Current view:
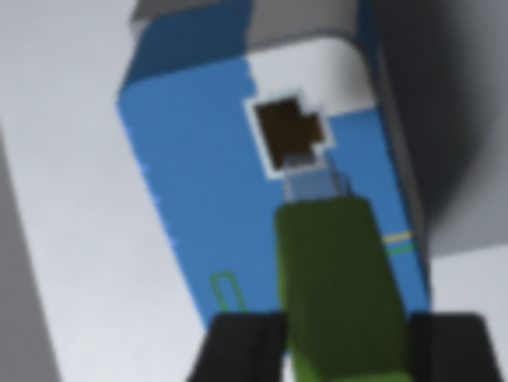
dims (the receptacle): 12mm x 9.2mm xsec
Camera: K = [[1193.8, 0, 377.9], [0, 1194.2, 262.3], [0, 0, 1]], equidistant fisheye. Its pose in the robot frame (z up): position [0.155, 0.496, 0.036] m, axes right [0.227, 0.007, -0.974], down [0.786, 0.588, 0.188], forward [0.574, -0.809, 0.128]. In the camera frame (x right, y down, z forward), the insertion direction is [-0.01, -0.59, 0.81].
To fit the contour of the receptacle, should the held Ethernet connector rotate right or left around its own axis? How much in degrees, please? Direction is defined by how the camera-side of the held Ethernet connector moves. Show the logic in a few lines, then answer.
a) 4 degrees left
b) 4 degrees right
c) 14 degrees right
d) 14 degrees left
Across its tip, its midline runs from [276, 192] to [338, 186]
Matched to the receptacle, that would run from [277, 198] to [337, 180]
So it's rolled about 14° right
Answer: d
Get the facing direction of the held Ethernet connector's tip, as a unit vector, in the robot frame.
[-0.05, -0.98, 0.17]
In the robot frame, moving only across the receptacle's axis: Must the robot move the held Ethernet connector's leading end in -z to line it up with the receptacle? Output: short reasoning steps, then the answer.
Move right ≈ -4.0 mm, along [0.34, 0.00, -0.94]
Move away from the camera ≈ -1.3 mm, along [0.94, 0.00, 0.34]
z: -4.0 × -0.94 + -1.3 × 0.34 = 3.3 mm
Answer: no
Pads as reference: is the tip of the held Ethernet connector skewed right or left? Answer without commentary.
left
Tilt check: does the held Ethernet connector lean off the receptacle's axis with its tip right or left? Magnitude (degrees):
left, 10 degrees
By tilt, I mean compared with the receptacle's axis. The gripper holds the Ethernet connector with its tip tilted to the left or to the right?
The tip is tilted to the left.
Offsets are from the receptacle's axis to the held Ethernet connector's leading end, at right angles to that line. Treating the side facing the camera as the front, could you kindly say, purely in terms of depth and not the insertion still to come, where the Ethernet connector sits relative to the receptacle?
Behind it
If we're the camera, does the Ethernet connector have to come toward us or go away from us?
toward us
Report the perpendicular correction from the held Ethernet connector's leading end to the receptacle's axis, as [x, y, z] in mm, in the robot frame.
[-2.6, 0.0, 3.3]
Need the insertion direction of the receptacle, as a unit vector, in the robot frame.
[0.00, -1.00, 0.00]
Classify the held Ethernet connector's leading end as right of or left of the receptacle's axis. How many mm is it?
right, 4.0 mm
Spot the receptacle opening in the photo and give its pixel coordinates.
[285, 134]
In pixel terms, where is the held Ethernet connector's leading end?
[307, 189]
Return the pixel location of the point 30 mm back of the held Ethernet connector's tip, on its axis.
[341, 321]
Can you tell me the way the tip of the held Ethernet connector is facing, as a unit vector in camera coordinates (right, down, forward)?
[-0.18, -0.58, 0.79]
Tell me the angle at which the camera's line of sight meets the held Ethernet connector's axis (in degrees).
33 degrees
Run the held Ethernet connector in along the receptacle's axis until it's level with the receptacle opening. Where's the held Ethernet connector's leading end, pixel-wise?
[311, 144]
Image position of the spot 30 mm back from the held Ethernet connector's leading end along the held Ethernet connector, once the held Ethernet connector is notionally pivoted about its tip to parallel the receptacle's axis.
[297, 323]
